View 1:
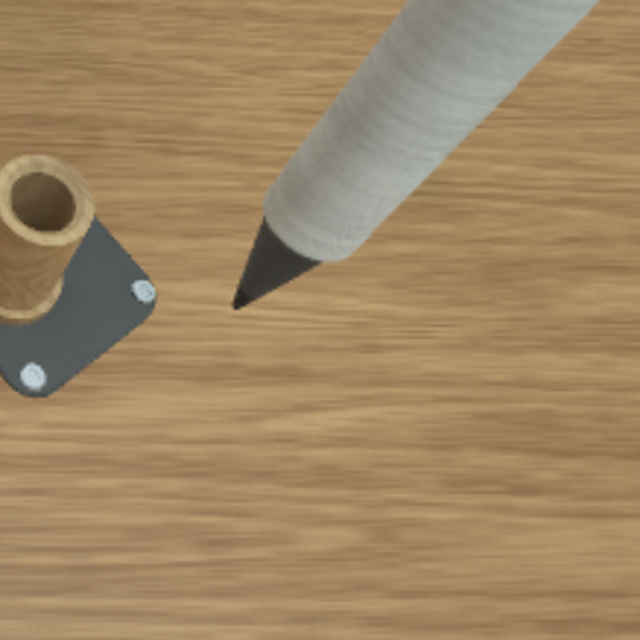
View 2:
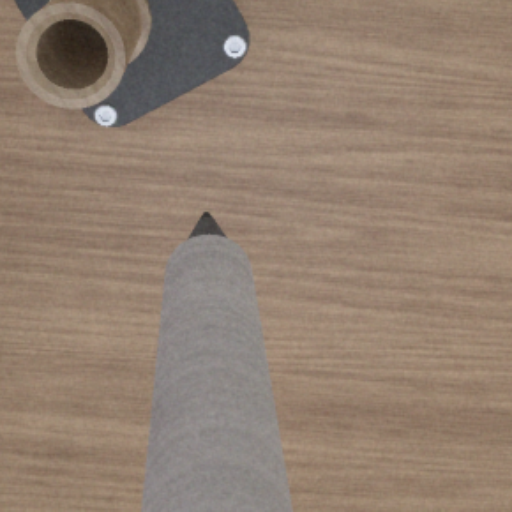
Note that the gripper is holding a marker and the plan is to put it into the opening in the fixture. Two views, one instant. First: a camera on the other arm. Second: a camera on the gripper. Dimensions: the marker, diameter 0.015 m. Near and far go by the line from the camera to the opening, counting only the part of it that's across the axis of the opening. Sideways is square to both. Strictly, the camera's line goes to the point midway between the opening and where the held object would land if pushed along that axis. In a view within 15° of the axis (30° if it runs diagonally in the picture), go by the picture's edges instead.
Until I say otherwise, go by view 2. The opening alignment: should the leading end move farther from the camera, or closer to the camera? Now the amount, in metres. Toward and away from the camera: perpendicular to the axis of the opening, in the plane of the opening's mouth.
closer, 0.0212 m
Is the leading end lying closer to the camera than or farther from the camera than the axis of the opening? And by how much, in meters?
farther, 0.0212 m
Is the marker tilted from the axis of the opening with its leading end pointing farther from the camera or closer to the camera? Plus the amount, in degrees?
farther, 5.5°
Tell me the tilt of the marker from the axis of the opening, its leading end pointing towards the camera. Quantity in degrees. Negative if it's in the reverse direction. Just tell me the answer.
-5.5
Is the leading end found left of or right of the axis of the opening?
right
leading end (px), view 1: [235, 306]
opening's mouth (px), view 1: [44, 198]
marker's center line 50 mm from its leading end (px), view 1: [370, 148]
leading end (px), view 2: [206, 214]
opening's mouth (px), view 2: [70, 56]
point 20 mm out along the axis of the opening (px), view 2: [51, 81]
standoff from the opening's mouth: 0.0118 m
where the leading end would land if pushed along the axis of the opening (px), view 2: [207, 192]
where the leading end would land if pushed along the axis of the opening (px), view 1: [212, 327]
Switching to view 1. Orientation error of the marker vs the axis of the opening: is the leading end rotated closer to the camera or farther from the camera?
closer
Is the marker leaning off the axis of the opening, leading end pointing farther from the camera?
no
